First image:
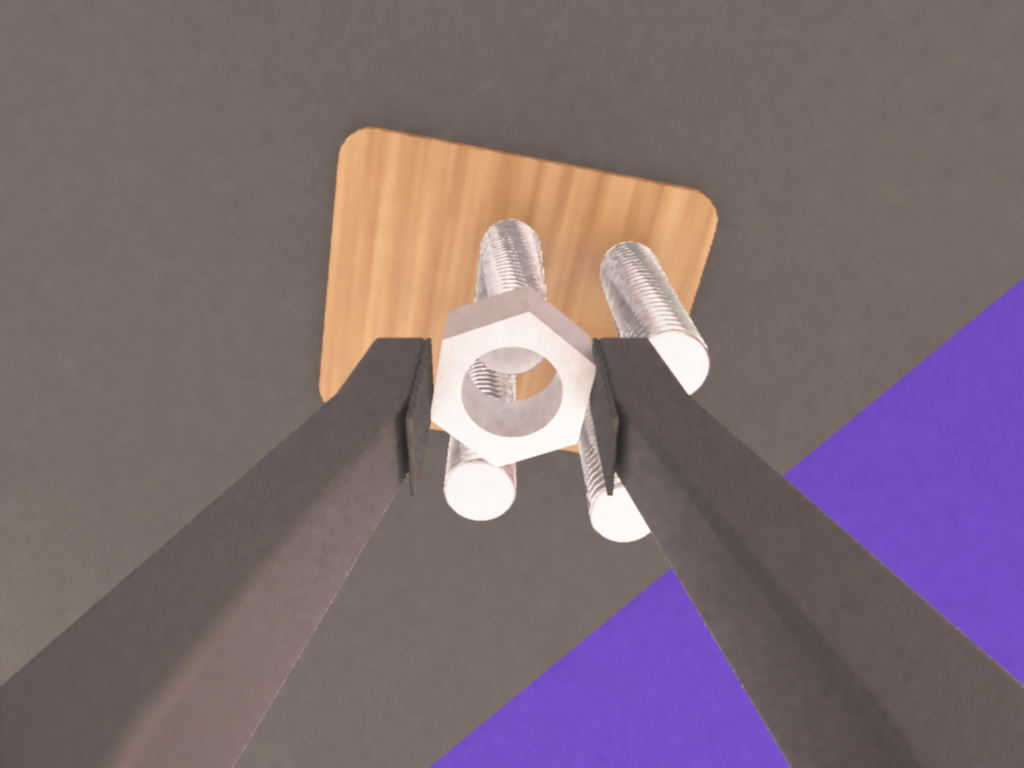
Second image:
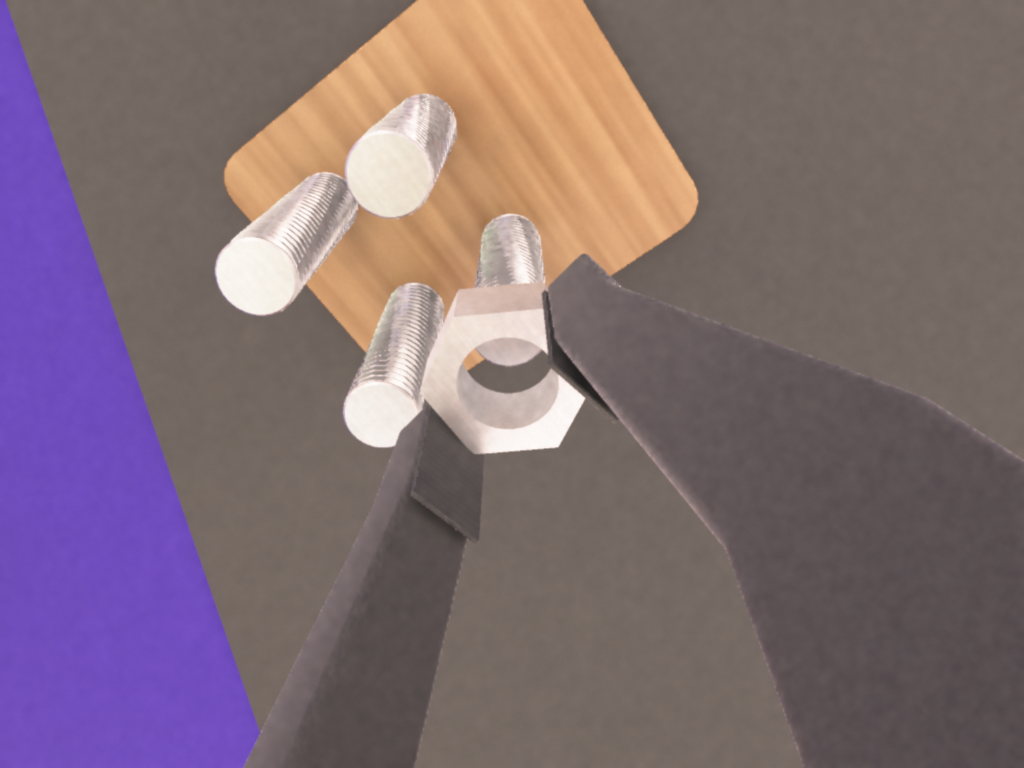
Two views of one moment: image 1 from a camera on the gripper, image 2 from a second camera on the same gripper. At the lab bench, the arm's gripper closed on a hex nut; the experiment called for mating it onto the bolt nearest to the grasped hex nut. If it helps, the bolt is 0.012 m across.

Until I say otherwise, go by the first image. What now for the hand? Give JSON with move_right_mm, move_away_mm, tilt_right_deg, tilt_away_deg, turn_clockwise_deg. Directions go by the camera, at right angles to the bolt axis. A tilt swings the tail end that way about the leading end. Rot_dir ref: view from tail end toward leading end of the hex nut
{"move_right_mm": -0.1, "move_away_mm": 0.1, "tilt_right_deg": 0, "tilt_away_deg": 0, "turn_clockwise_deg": 0}
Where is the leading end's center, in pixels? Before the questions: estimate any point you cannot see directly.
[511, 359]
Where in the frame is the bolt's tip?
[511, 340]
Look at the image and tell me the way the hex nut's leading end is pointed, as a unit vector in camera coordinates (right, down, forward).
[0.00, -0.44, 0.90]
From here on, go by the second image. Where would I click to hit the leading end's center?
[508, 351]
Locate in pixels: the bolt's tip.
[508, 331]
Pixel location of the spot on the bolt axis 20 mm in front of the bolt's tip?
[506, 393]
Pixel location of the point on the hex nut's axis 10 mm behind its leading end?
[507, 384]
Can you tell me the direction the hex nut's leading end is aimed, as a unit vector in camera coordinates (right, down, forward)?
[0.00, -0.44, 0.90]
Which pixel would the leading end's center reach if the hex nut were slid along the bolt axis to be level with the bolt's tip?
[508, 332]
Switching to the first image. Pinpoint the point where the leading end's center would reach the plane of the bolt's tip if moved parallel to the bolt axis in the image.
[511, 339]
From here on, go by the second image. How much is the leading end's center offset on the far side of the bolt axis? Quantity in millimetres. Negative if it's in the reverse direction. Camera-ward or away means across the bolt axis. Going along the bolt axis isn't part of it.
0.2
